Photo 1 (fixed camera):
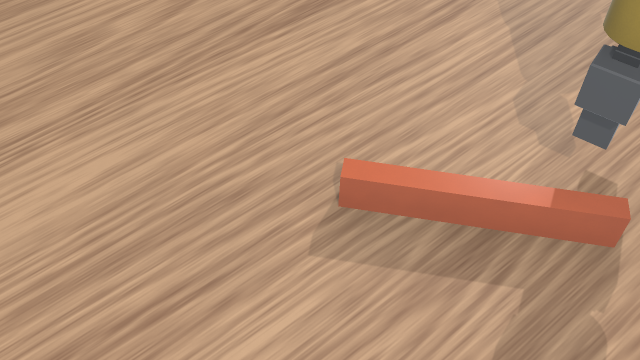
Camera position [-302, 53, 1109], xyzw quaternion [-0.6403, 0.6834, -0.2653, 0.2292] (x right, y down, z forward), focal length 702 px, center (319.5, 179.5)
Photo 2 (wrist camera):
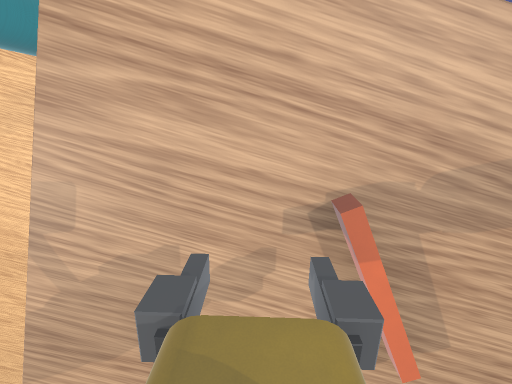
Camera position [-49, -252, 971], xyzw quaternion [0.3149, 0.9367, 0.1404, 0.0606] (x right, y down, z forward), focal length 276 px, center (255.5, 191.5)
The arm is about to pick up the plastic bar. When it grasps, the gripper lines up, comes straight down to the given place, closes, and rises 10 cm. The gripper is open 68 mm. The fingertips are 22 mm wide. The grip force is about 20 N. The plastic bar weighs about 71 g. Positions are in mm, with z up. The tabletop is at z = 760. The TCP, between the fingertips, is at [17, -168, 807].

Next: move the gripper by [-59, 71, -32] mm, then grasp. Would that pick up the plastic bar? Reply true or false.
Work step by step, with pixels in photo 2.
Open fingertips: [329, 268] and [414, 271]
Their height above the table: 15 mm
Way in: clear.
The fingers overlap it by 13 mm from their tips.
Width at the pads: 26 mm
Once gripped, the pads press on it head-on.
Weight: about 71 g
Center of mass: [377, 292], 24 mm horizontally from the middle of where it's gripped
The pads can hold that.
Answer: true
